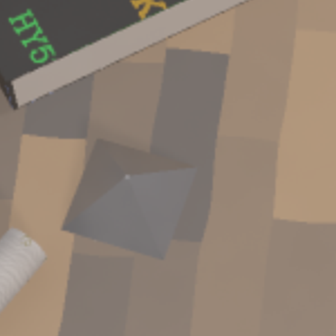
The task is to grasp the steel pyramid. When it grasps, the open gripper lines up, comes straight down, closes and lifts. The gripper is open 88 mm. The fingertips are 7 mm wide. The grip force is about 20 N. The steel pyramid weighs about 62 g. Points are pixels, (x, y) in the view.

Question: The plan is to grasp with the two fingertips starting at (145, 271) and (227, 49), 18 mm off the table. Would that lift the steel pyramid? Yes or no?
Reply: No
